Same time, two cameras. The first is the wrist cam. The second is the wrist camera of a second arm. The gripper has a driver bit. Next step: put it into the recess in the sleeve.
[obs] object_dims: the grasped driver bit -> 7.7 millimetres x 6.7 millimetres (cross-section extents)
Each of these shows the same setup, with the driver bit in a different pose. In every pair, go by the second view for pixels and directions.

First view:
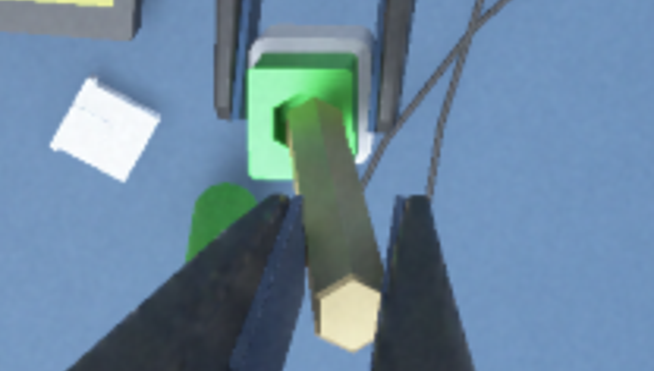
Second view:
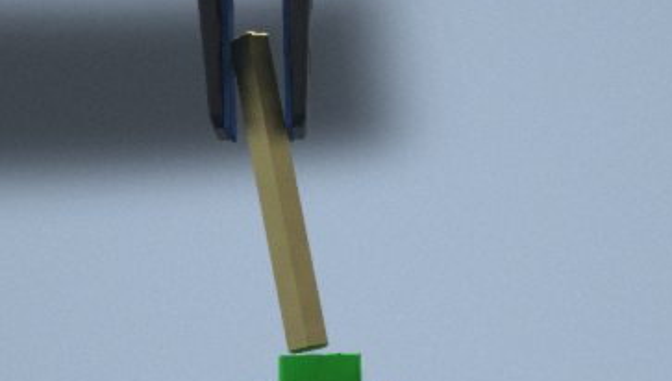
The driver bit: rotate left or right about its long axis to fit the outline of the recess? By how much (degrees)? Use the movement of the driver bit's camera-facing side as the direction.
0 degrees
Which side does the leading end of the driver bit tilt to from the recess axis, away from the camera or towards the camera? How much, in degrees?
4 degrees towards
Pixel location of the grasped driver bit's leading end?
(309, 350)

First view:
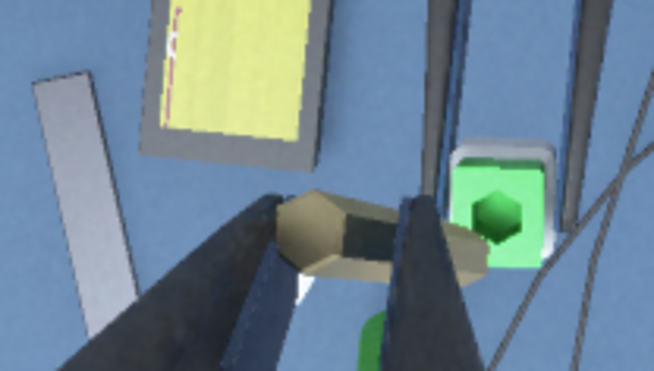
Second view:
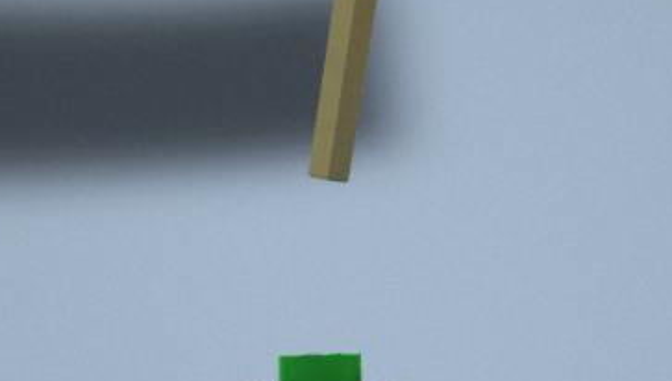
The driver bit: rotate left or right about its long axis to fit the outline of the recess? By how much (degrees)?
2 degrees right
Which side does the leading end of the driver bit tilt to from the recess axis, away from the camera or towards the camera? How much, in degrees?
15 degrees away
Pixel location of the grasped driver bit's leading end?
(328, 179)

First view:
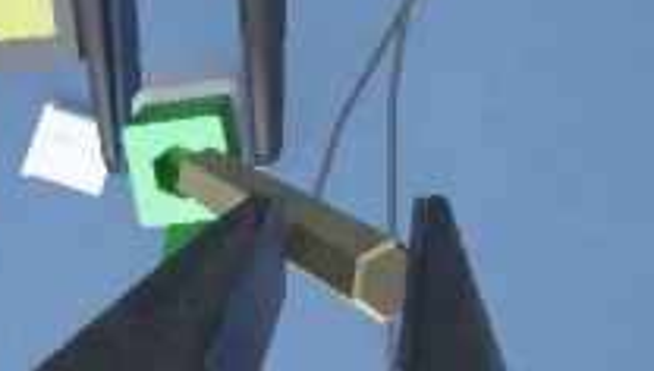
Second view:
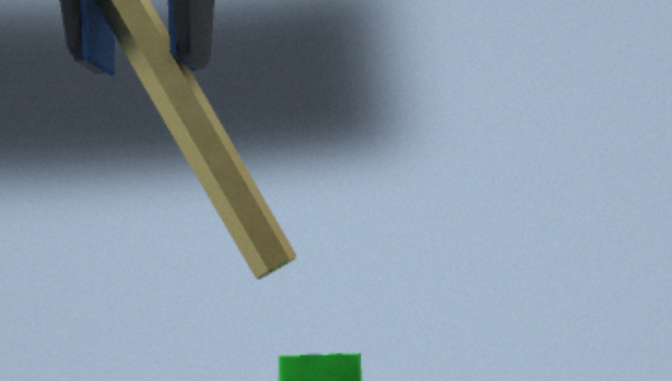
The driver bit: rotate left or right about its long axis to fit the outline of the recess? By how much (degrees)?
20 degrees right
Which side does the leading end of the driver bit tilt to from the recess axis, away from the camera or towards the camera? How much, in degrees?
4 degrees away
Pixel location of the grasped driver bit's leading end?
(277, 269)

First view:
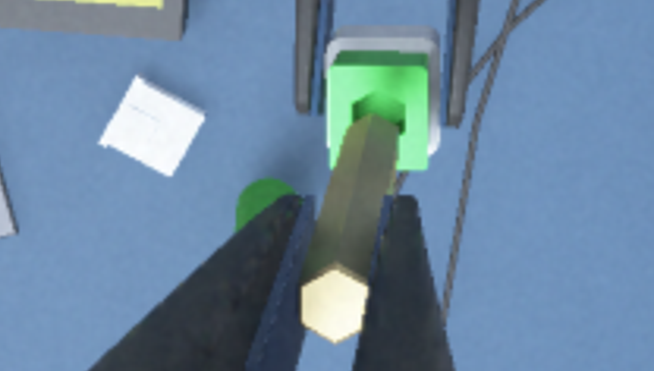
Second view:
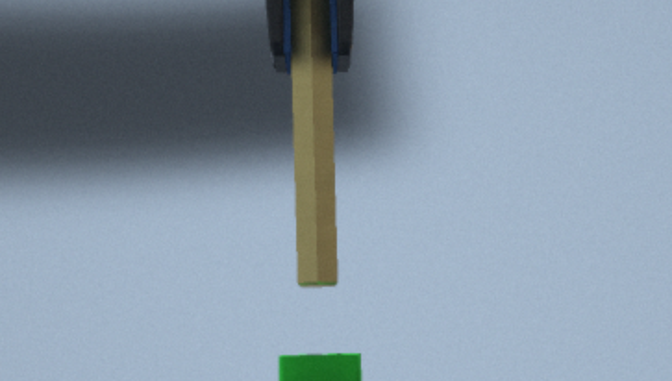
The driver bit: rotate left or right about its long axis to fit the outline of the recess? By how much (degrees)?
0 degrees
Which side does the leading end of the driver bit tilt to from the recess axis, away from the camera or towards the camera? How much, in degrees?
0 degrees
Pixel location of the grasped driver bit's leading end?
(317, 286)

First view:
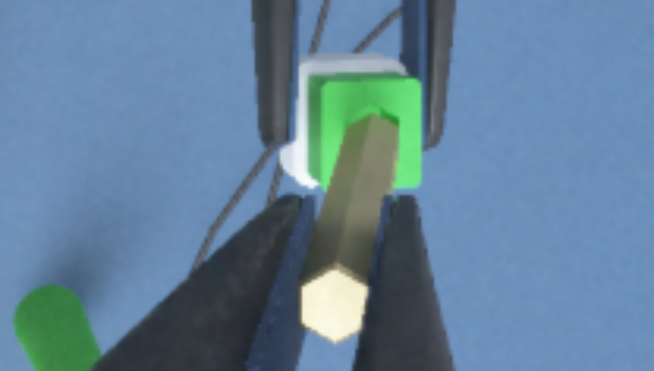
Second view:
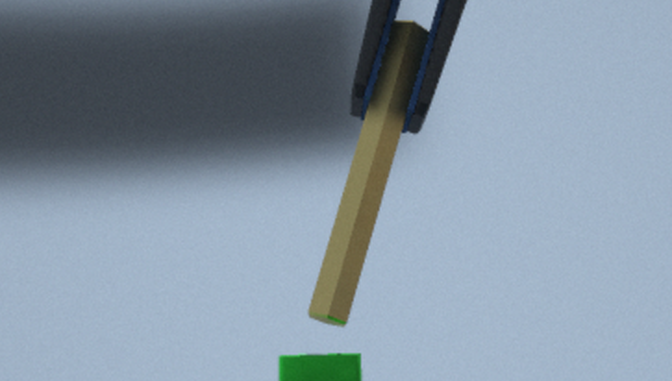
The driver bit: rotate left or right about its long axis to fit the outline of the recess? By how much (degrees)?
1 degree left
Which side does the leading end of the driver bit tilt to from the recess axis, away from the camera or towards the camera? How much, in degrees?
7 degrees towards
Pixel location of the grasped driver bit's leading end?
(326, 321)
